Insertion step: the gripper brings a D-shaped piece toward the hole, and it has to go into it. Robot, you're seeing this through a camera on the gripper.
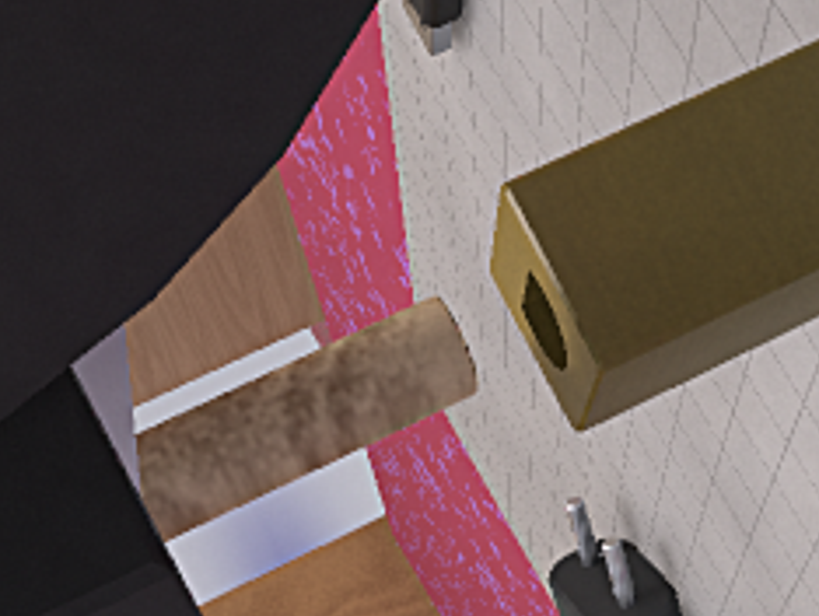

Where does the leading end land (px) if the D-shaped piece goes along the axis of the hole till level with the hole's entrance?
[527, 307]
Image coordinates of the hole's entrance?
[540, 317]
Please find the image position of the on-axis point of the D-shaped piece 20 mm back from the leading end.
[270, 428]
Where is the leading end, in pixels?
[454, 342]
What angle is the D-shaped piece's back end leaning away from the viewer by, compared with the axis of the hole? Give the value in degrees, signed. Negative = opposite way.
0.0
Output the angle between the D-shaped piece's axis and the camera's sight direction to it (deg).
78.7
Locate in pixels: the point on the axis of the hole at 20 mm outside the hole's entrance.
[356, 404]
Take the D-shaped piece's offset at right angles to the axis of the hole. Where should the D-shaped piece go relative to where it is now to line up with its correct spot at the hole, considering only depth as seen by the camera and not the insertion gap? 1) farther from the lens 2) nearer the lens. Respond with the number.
2
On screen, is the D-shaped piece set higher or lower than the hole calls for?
higher
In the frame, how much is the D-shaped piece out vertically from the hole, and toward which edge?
1.3 mm, toward the top edge
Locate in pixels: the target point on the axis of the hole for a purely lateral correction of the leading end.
[466, 352]
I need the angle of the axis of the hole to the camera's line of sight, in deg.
75.6
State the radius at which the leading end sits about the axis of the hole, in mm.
3.4
